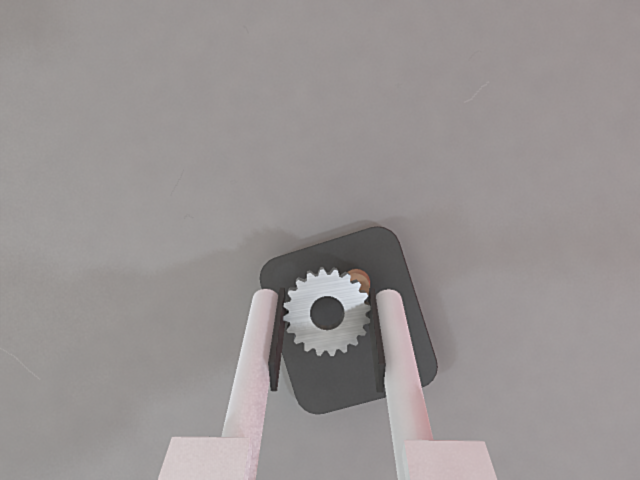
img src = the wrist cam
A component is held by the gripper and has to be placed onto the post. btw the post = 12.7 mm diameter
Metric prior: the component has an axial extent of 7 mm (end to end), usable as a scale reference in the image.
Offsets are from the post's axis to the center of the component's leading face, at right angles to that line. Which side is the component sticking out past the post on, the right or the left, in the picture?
left
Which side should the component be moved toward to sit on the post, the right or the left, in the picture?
right
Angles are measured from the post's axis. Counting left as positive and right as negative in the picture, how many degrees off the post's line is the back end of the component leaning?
-8°
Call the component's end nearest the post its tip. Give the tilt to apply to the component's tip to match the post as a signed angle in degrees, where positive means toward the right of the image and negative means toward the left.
+8°
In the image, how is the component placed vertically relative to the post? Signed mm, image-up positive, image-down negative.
-7.8 mm
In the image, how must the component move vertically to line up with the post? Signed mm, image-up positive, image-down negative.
+7.8 mm
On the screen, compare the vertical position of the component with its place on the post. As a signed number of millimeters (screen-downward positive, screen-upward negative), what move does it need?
-7.8 mm
